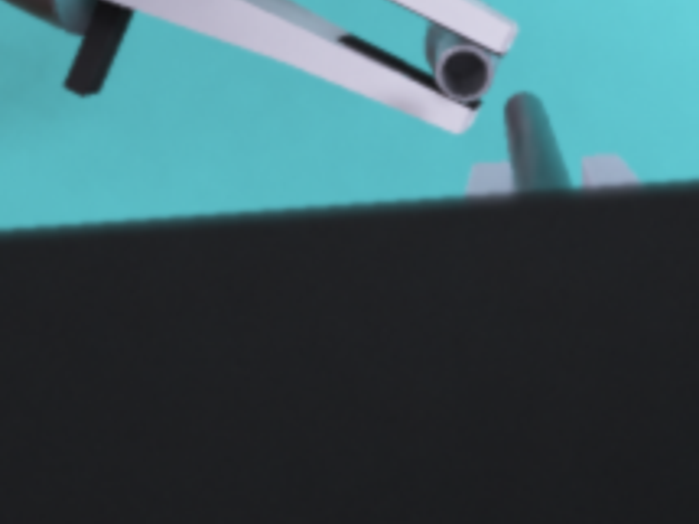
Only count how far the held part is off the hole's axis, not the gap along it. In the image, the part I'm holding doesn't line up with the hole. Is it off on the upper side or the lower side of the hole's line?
lower
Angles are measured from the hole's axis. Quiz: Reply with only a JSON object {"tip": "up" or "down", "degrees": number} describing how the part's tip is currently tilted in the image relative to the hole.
{"tip": "down", "degrees": 4}
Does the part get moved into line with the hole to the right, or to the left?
left
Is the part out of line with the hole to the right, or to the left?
right
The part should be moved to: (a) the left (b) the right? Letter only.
a
